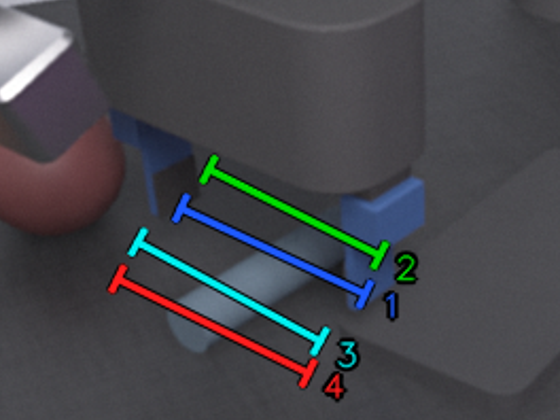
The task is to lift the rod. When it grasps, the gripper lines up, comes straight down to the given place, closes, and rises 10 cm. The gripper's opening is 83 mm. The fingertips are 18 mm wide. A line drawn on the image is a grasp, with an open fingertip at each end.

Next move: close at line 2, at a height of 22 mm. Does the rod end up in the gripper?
No.
